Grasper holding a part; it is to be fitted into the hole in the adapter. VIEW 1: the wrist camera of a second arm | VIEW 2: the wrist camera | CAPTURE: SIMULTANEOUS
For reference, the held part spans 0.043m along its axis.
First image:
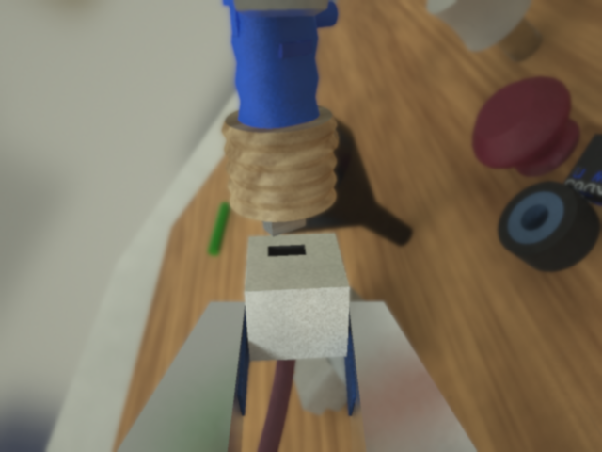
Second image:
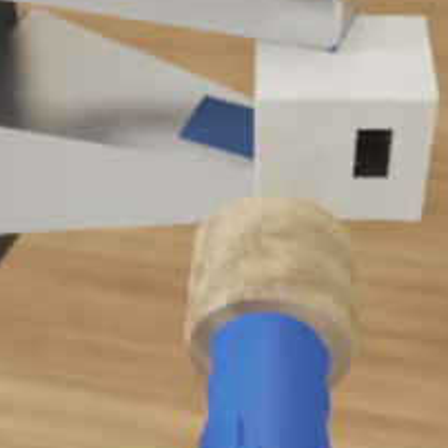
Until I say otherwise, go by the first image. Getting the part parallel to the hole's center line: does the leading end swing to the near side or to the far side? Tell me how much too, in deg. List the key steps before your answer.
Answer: If it were straight, the part would be seen about 62° from end-on
It's seen about 60° from end-on
Its back end leans 62 - 60 = 2° to the near side, so its leading end points to the far side
Answer: near side, 2 degrees

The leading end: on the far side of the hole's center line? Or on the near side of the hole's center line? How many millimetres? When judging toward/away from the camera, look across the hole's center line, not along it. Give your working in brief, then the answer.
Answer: The first image: leading end at (284, 227), hole at (286, 250)
The second image: leading end at (276, 217), hole at (372, 154)
Let g be the gap along the axis, d the offset away from the first image's camera, and s the offset to the right in the first image
s ≈ -0.2 mm
In the first image it looks 3.8 mm out along the axis: 0.86 g + 0.51 d = 3.8
In the second image it looks -10.9 mm across the axis (right is positive): 0.99 d - 0.16 s = -10.9
Solving: g = 11.0 mm, d = -11.0 mm
Answer: near side, 11.0 mm

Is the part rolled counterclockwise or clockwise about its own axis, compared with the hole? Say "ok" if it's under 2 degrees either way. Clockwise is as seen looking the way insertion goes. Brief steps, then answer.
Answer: Across its leading end, its midline runs from (267, 233) to (300, 222)
Matched to the hole, that would run from (265, 229) to (303, 226)
So it's rolled about 30° counterclockwise
Answer: counterclockwise

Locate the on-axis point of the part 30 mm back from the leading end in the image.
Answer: (274, 36)

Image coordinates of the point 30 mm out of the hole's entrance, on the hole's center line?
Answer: (281, 98)

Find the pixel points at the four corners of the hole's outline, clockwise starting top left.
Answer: (268, 246), (304, 244), (305, 254), (268, 256)

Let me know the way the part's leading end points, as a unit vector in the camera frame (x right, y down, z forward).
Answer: [0.03, 0.87, 0.49]

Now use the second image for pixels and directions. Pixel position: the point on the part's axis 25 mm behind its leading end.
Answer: (268, 404)

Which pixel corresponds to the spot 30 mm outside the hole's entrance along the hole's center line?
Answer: (391, 360)

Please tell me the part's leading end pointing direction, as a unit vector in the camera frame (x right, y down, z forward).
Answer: [0.06, -0.71, 0.70]

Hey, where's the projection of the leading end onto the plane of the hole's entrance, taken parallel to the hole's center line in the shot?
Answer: (276, 151)

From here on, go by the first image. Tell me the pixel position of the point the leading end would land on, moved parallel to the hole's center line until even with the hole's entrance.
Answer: (286, 282)
